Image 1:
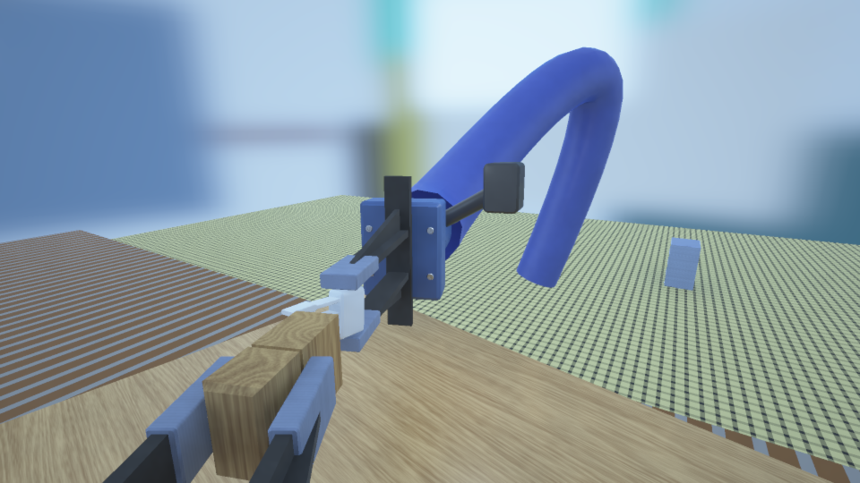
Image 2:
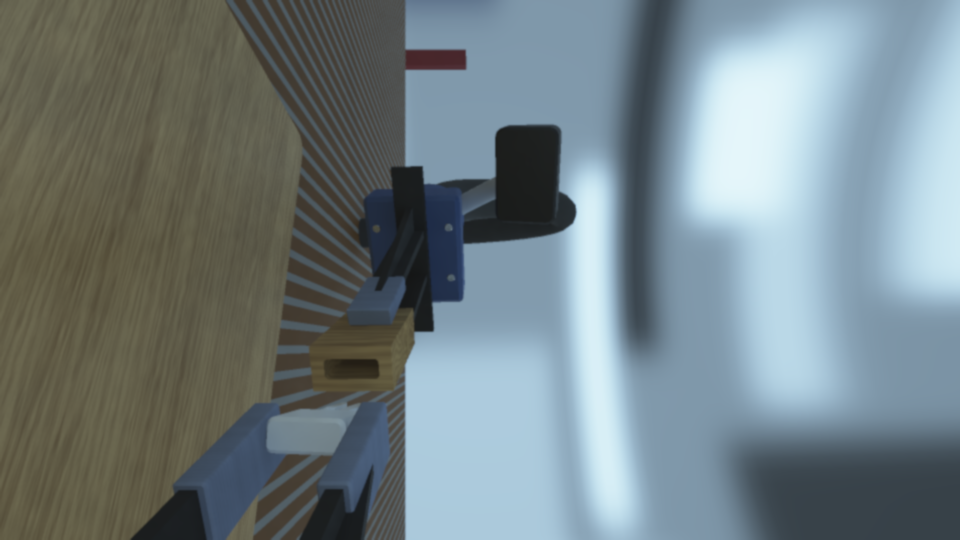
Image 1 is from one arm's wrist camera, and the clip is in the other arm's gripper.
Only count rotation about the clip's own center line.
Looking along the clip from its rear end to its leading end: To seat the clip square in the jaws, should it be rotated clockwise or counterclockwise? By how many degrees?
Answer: 1° counterclockwise
